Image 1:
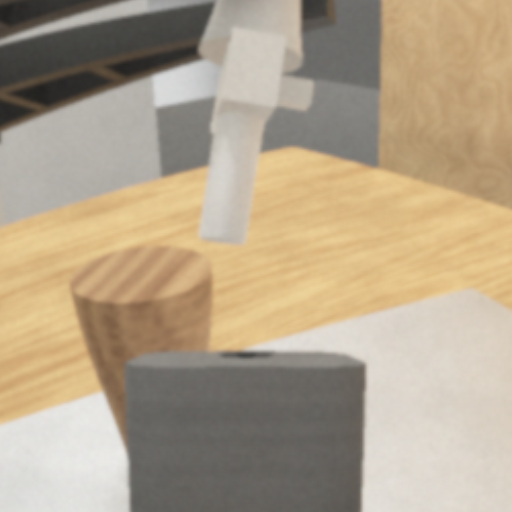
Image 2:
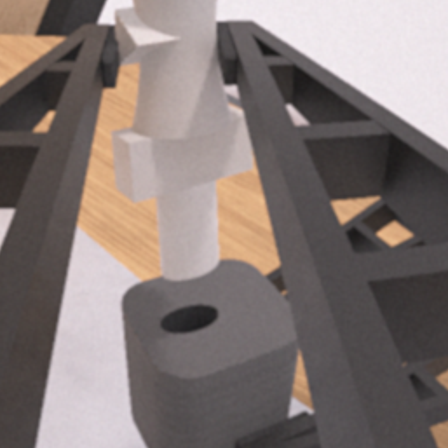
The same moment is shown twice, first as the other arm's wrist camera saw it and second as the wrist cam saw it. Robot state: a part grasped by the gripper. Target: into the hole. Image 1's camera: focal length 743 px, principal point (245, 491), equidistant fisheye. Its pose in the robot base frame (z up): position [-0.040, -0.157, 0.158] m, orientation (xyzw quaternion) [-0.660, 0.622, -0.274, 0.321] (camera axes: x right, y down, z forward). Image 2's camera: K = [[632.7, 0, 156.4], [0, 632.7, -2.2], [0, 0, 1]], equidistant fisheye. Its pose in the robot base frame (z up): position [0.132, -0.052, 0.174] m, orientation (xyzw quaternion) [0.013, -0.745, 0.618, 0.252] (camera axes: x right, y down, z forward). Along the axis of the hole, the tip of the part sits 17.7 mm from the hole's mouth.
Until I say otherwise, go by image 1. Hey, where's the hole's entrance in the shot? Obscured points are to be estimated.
(245, 355)
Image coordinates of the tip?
(221, 241)
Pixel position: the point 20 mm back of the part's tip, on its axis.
(240, 117)
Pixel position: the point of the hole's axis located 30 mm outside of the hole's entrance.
(245, 162)
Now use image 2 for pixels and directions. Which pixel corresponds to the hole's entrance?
(189, 318)
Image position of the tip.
(190, 268)
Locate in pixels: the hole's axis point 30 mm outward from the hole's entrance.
(189, 206)
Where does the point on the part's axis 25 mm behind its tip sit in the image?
(184, 151)
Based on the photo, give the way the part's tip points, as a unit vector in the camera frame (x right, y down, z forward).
[0.06, 0.99, 0.12]
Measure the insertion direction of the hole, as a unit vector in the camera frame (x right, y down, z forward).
[0.03, 0.97, 0.26]
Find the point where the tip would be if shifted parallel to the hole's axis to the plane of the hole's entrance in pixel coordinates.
(190, 331)
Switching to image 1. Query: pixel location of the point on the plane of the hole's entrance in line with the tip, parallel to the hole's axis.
(222, 354)
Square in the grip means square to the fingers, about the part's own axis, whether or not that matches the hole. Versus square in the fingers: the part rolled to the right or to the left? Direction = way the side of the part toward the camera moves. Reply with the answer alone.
right
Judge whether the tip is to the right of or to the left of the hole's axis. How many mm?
4 mm left
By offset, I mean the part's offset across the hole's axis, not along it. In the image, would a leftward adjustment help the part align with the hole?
No
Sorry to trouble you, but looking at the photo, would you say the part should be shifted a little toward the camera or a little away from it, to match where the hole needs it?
toward
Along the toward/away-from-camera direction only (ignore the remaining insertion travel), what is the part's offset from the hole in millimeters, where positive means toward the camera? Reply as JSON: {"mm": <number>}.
{"mm": -2}
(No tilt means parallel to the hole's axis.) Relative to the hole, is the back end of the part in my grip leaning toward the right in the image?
Yes
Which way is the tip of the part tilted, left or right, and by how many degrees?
Left, 8.2 degrees
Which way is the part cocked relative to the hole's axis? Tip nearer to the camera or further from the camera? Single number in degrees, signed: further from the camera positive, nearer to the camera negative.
1.4
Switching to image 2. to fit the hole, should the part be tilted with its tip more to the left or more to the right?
left
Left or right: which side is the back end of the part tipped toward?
Left
